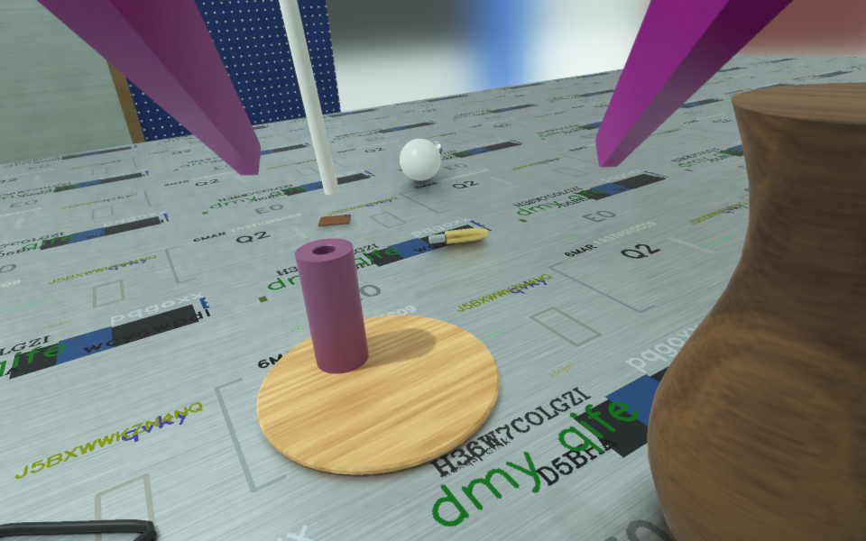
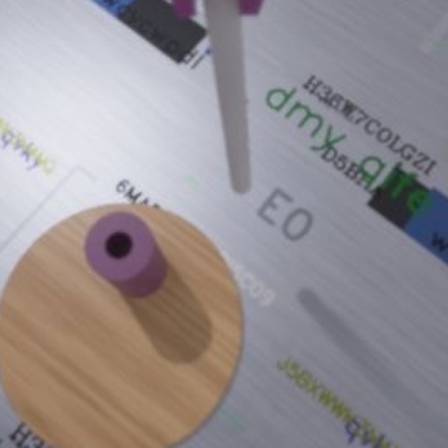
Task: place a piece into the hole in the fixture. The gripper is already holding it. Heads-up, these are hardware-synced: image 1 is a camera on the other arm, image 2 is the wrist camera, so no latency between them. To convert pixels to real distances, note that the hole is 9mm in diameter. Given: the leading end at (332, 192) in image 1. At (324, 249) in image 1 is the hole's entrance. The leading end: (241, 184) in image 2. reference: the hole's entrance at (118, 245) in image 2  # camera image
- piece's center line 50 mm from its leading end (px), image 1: (306, 79)
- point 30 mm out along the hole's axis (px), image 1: (311, 175)
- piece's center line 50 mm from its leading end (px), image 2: (234, 121)
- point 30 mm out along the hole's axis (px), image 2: (102, 225)
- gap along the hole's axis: 9.9 mm
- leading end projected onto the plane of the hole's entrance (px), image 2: (240, 192)
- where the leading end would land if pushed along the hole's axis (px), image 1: (335, 212)
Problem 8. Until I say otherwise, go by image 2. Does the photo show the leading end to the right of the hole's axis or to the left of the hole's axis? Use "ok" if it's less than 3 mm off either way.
right
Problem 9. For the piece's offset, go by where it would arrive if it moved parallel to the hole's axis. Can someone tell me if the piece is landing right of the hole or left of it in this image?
It's landing right of it.
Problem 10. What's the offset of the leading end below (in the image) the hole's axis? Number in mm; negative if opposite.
-17.8
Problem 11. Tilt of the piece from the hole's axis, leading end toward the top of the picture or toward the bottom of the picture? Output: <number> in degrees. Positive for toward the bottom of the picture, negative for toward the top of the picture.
2.6
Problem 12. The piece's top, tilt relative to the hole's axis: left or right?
left
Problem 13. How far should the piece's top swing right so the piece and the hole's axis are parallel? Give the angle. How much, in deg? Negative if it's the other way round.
3.2
